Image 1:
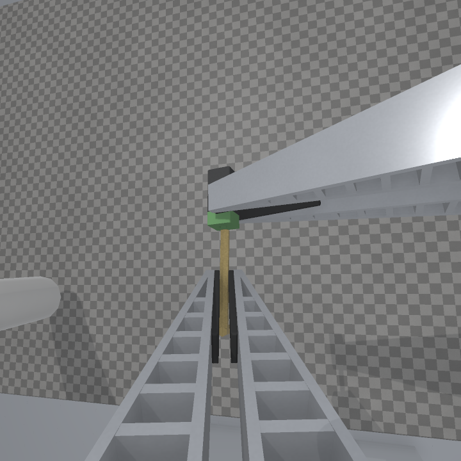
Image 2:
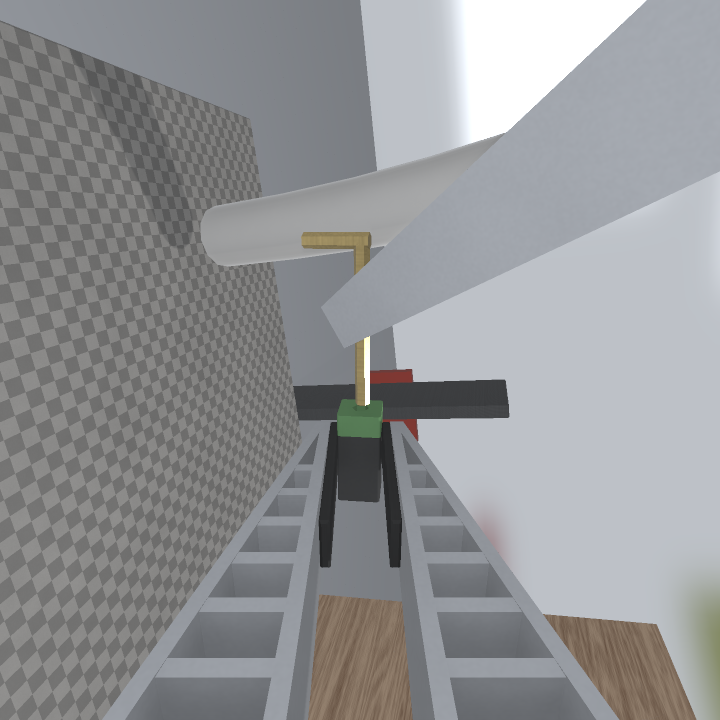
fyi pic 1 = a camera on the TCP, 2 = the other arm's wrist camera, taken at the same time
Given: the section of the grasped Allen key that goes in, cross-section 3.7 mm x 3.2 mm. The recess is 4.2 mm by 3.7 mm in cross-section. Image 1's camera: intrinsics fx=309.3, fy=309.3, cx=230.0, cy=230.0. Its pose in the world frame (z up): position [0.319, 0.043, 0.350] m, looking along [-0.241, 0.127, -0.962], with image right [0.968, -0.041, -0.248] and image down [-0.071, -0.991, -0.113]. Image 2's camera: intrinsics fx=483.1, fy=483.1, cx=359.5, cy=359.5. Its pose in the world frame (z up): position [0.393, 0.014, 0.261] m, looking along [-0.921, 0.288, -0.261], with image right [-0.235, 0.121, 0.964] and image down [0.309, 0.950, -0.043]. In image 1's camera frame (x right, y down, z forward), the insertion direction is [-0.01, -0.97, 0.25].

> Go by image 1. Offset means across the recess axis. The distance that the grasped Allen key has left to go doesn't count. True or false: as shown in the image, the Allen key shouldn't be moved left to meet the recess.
False
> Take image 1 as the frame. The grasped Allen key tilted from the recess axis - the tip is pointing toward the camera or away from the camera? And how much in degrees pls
Toward, 1°
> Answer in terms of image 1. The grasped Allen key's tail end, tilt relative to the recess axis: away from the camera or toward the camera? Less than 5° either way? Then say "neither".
neither
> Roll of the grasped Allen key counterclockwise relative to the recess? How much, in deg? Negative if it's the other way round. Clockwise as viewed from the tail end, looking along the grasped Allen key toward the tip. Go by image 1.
-9
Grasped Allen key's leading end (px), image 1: x=225, y=230
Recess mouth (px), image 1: x=223, y=226
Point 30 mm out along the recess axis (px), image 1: x=223, y=302
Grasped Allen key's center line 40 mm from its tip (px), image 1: x=223, y=333
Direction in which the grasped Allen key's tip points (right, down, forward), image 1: [0.01, -0.97, 0.23]
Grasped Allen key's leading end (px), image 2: x=362, y=403
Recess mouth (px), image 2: x=360, y=407
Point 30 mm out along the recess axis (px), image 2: x=360, y=288
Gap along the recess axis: 1.6 mm
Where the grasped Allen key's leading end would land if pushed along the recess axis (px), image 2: x=362, y=409
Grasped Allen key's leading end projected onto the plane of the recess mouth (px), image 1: x=225, y=226
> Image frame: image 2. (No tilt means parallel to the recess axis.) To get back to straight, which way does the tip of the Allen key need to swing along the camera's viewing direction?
Away from the camera
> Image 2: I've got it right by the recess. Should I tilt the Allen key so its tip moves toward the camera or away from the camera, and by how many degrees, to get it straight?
Tip away from the camera, 2°
